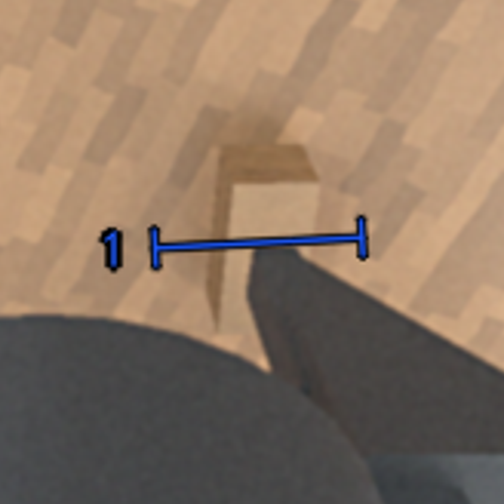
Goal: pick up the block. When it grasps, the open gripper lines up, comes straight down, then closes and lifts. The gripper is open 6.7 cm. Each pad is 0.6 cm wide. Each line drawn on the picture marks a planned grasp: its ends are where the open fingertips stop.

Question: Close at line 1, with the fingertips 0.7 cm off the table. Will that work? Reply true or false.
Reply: true
